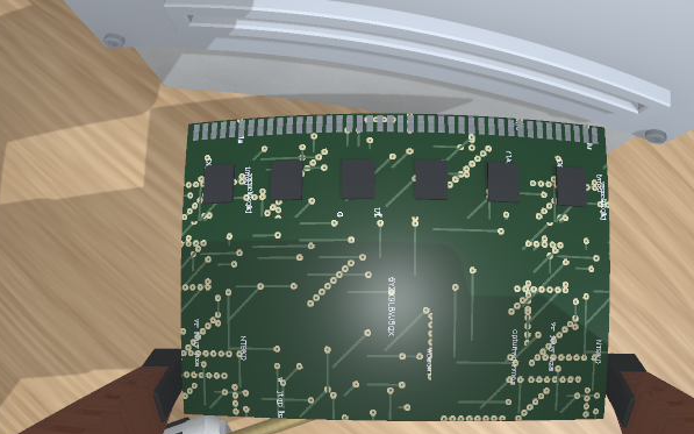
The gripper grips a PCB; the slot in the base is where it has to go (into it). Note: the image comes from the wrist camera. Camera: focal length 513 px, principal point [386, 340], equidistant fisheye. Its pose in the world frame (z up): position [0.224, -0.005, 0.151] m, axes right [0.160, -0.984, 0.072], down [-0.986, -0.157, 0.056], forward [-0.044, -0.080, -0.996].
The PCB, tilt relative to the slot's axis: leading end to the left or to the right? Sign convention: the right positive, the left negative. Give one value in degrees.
-9

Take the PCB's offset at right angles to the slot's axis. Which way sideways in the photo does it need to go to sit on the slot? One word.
right

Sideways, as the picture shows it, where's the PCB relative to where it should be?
Too far left

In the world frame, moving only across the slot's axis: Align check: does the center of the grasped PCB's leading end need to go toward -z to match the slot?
no

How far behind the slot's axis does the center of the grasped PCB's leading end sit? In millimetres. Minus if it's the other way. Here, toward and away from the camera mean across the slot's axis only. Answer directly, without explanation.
13.8

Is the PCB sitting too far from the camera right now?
Yes

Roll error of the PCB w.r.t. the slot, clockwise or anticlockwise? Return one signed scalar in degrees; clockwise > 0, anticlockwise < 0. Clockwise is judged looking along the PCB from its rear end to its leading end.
-5

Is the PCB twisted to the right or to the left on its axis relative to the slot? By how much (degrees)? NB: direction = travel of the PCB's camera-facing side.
left, 5°

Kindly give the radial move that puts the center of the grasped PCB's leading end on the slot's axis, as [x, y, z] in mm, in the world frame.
[0.0, -2.1, 13.9]

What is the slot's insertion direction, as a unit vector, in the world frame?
[1.00, -0.01, 0.00]

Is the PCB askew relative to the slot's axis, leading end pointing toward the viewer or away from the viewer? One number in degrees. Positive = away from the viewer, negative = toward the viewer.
-2

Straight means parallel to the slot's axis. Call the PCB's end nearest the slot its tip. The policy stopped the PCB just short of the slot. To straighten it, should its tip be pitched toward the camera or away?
Its tip should be pitched away from the camera.

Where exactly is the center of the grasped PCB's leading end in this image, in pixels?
[396, 114]

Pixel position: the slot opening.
[422, 47]

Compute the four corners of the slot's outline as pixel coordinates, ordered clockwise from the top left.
[188, 16], [643, 106], [635, 111], [192, 24]

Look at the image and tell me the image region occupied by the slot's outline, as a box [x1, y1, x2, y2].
[188, 16, 643, 111]

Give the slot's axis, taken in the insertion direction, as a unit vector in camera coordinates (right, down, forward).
[0.17, -0.99, -0.04]

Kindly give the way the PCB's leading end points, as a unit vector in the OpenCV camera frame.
[0.01, -1.00, -0.08]

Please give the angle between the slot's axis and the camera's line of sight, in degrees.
60°

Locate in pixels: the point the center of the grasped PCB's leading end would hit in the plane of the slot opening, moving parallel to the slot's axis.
[403, 77]
